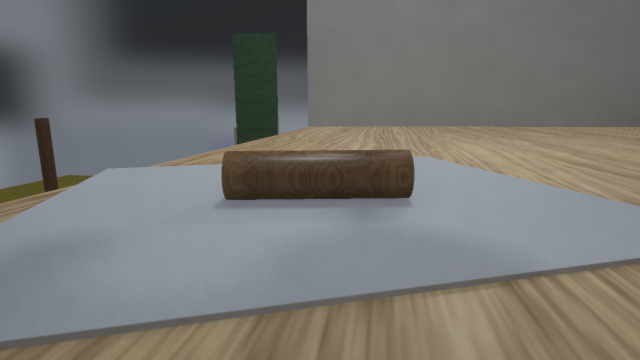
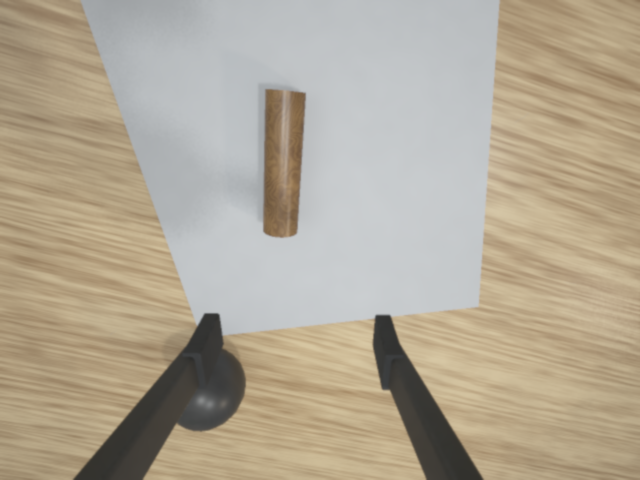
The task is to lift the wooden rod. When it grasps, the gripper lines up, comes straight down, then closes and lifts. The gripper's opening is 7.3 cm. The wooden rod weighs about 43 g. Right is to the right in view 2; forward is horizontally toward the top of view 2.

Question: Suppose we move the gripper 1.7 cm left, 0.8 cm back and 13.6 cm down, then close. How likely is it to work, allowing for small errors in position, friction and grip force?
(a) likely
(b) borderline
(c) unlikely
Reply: b
